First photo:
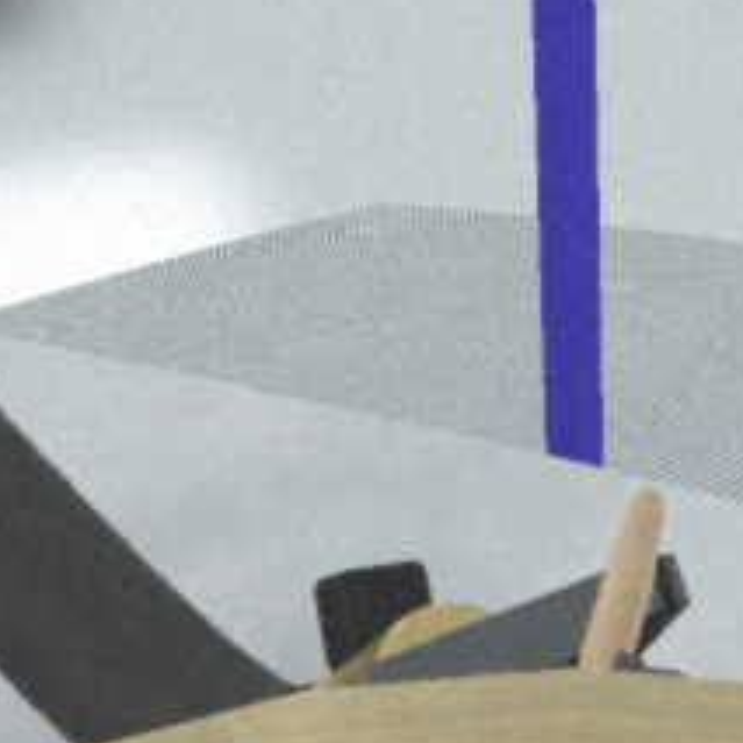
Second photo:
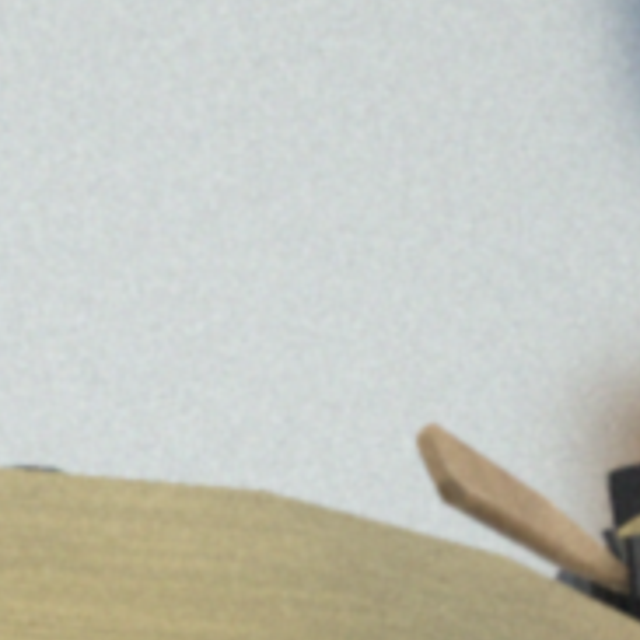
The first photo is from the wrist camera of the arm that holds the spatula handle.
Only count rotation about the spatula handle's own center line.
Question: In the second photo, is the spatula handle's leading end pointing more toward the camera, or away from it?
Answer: Toward
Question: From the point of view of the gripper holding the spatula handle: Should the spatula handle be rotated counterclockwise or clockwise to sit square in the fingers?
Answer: Counterclockwise
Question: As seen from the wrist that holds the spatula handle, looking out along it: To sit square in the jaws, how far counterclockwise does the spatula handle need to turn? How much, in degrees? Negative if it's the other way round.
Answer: 19.8
